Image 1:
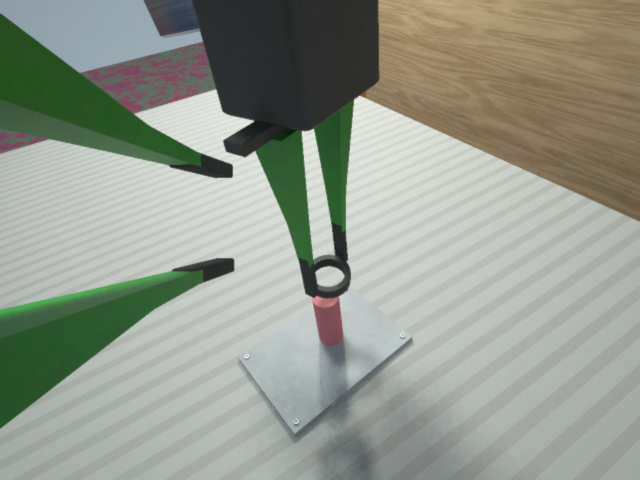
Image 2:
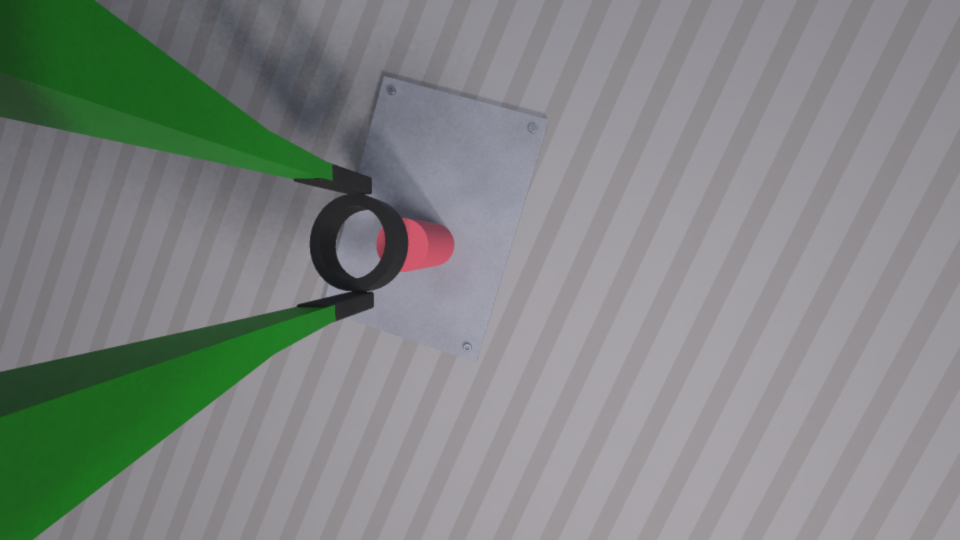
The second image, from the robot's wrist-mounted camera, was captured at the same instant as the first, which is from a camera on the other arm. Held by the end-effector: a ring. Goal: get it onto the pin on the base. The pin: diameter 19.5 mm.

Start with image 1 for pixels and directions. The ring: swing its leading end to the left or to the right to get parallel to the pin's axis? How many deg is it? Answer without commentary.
Right, 2 degrees

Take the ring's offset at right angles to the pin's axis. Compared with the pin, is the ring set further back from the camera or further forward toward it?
Further forward

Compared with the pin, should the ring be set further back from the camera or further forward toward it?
Further back

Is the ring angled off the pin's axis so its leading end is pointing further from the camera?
Yes

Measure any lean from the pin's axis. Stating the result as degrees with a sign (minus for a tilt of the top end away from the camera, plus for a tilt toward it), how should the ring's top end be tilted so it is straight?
-9°
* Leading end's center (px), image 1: x=328, y=279
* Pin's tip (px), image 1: x=325, y=296
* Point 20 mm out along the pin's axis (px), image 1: x=322, y=277
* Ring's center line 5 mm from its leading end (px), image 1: x=328, y=275
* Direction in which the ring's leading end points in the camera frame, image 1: [0.05, 0.65, 0.76]
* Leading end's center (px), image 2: x=366, y=244
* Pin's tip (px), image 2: x=402, y=245
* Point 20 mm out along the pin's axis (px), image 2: x=382, y=245
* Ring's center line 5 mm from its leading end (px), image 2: x=358, y=243
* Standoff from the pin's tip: 21 mm
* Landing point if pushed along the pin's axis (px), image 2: x=387, y=244
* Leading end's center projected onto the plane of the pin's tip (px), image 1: x=331, y=299

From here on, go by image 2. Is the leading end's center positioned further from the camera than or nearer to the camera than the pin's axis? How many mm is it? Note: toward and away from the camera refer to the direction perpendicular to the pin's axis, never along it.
Further, 5 mm
